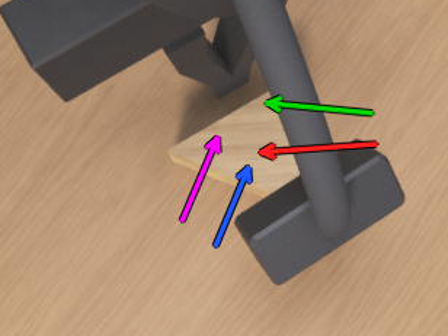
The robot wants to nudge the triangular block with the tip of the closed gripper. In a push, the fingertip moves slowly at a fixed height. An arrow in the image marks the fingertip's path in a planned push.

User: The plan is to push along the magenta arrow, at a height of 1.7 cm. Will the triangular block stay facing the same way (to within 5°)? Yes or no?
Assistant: No
